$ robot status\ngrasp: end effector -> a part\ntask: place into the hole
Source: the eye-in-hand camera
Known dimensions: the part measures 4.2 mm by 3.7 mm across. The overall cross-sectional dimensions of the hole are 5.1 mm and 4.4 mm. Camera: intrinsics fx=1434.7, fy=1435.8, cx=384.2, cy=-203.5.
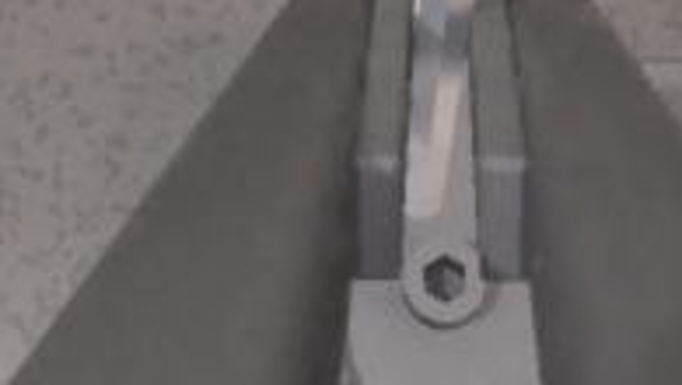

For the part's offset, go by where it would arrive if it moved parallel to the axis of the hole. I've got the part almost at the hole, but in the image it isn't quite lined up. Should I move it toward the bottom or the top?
bottom

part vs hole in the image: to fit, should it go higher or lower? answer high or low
low

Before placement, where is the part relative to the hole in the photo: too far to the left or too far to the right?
It's too far to the left.

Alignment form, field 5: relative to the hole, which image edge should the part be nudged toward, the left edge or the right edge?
Right edge

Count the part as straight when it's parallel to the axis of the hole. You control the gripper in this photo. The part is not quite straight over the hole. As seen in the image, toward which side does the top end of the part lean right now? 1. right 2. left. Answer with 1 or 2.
1
